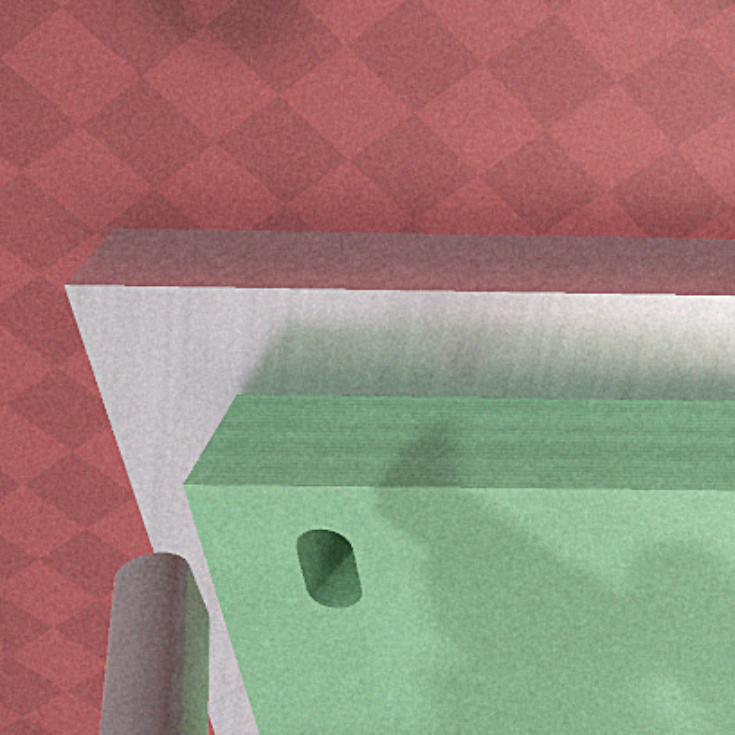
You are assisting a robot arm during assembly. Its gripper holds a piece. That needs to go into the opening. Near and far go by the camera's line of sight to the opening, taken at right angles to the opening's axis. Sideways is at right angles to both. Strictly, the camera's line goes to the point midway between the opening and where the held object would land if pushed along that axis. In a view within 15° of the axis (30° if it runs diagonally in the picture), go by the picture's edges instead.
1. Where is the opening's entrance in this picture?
(329, 569)

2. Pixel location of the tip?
(163, 601)

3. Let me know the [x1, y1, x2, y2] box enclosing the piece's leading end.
[114, 553, 210, 646]

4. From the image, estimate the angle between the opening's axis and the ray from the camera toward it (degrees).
54 degrees

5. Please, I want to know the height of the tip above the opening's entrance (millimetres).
25.6 mm

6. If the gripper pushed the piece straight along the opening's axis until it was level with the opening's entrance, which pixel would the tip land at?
(294, 364)

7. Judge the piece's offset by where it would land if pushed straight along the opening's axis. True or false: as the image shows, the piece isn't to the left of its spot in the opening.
False

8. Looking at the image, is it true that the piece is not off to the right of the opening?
Yes

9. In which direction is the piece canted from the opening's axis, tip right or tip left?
left

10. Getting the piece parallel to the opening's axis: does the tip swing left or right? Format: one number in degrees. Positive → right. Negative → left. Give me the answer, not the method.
22

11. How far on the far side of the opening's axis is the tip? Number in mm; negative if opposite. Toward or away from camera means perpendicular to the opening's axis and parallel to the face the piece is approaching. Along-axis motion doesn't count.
-25.7

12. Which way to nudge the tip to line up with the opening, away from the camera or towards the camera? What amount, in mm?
away, 25.7 mm

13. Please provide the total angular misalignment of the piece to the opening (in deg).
22 degrees
